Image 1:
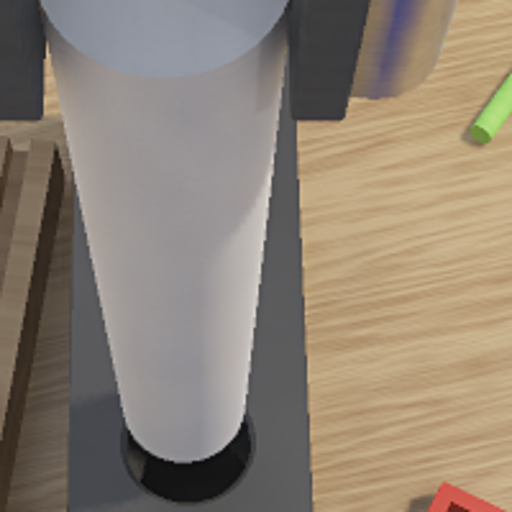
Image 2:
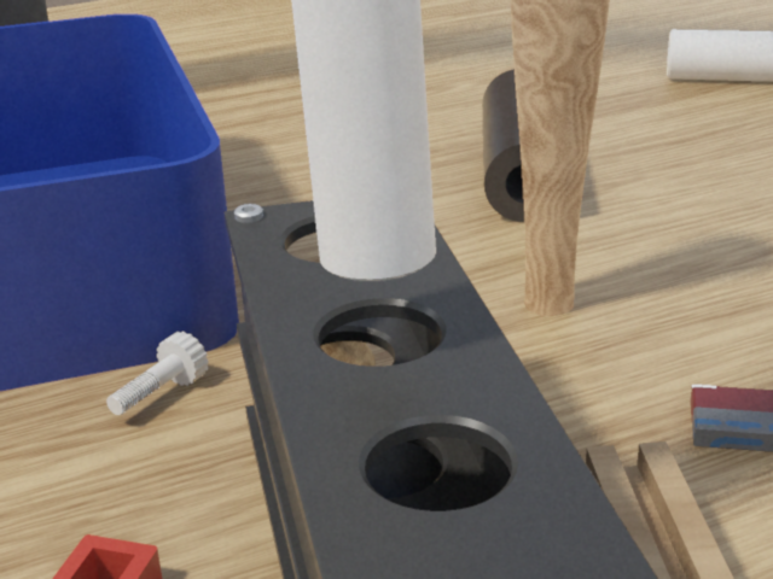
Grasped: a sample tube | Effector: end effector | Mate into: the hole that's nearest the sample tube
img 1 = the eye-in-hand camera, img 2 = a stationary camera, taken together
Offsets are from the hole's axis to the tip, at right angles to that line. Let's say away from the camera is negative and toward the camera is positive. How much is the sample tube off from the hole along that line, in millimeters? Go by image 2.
+1 mm
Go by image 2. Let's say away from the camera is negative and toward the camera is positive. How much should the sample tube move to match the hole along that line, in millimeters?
-1 mm
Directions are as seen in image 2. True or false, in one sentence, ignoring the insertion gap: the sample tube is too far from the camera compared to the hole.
False, it is not too far from the camera.
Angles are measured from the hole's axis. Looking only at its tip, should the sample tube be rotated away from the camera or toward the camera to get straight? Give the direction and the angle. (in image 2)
Away from the camera, 3°
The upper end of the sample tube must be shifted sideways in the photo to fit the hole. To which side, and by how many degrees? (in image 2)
Right, 2°
